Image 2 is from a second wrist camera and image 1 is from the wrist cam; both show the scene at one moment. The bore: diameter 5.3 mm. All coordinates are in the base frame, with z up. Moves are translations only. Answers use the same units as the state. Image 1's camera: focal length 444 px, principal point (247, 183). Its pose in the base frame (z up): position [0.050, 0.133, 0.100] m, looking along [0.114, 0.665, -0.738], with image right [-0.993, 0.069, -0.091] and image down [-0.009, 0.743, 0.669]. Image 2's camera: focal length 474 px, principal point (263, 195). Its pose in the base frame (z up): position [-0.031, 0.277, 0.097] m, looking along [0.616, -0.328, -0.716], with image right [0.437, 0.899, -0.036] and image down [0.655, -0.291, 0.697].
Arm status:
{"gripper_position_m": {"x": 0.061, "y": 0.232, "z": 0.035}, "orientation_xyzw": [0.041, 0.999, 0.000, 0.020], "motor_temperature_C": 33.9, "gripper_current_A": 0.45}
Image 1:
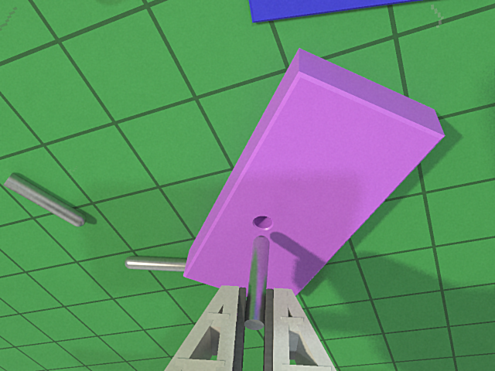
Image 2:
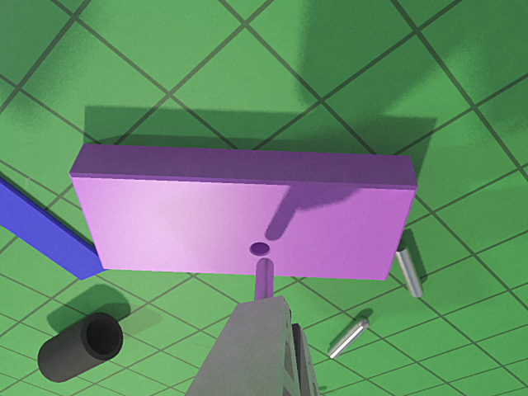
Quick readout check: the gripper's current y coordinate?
0.232 m
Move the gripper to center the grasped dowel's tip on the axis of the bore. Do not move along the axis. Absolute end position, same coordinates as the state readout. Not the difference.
{"x": 0.061, "y": 0.230, "z": 0.035}
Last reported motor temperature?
33.9 C
